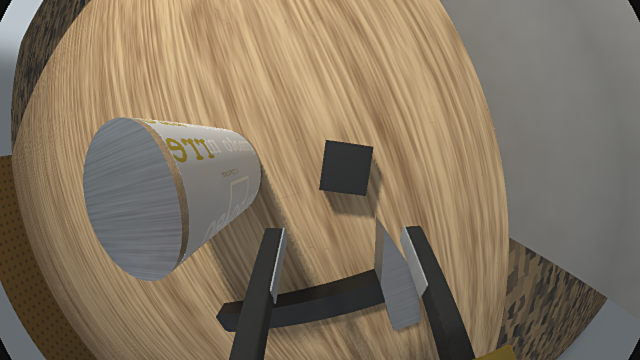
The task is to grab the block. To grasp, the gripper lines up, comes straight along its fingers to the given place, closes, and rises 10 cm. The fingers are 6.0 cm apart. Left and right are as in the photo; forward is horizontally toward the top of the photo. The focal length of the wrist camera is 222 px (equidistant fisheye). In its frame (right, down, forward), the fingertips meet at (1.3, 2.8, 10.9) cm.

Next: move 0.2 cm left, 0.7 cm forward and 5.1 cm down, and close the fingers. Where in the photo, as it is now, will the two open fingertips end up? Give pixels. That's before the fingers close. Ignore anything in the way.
(295, 198) and (377, 197)

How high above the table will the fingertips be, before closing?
1.9 cm

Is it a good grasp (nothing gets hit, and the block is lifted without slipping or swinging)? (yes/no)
no
